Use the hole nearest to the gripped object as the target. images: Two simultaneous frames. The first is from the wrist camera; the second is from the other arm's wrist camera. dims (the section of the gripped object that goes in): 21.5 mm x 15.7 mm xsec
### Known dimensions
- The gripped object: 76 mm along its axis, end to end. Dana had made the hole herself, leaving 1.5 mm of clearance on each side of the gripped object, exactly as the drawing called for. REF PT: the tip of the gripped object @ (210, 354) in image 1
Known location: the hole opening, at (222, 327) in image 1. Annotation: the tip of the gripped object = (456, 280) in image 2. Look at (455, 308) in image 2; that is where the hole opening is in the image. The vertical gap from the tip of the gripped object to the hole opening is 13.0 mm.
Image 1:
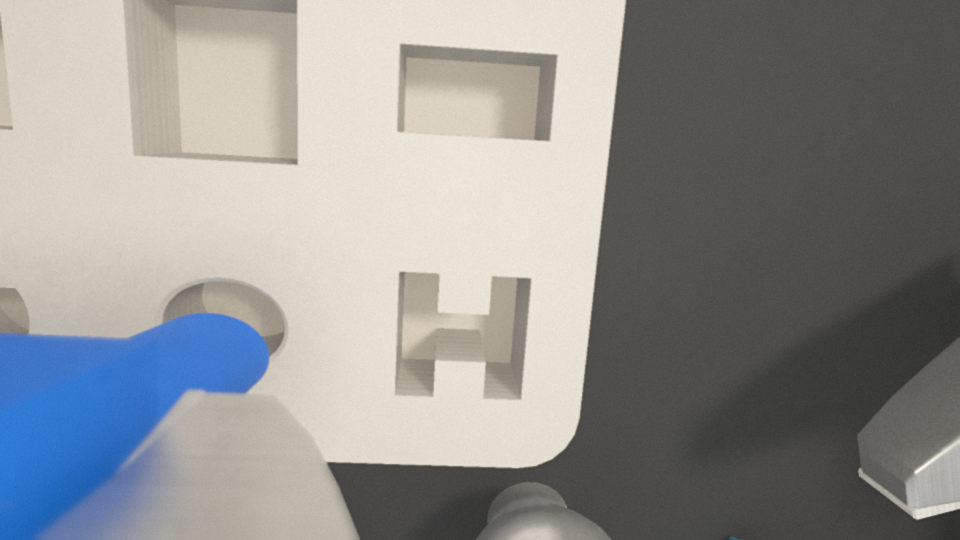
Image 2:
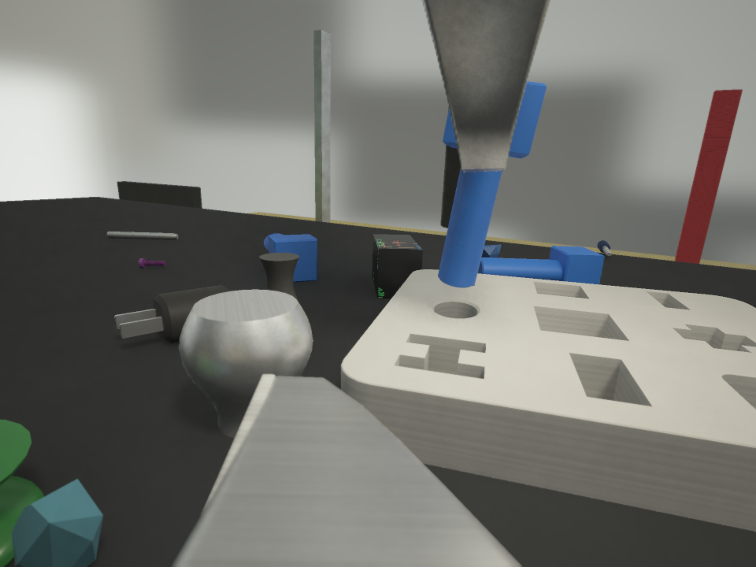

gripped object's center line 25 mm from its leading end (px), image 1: (142, 397)
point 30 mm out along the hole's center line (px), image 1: (150, 390)
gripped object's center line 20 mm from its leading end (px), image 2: (466, 234)
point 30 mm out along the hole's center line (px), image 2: (461, 239)
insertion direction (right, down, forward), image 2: [-0.03, 0.96, 0.28]
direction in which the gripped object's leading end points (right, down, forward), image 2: [-0.15, 0.94, 0.31]
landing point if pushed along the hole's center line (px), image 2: (453, 309)
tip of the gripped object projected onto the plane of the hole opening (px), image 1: (235, 331)
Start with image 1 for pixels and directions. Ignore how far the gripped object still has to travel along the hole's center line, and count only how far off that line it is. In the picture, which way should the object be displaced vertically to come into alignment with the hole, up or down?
Up
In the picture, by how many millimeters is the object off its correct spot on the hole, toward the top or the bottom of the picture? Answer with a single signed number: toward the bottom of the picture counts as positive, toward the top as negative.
+1 mm
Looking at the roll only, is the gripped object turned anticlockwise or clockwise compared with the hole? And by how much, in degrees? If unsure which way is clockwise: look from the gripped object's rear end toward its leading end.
0°
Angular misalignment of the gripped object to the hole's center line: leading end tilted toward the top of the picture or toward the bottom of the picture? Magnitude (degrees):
7° down
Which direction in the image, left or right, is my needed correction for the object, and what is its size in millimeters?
Left, 3 mm
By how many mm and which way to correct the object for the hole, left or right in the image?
3 mm left
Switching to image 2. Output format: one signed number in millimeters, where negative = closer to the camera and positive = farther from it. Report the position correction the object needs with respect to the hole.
3
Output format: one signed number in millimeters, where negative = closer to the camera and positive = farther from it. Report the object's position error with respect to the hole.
-3
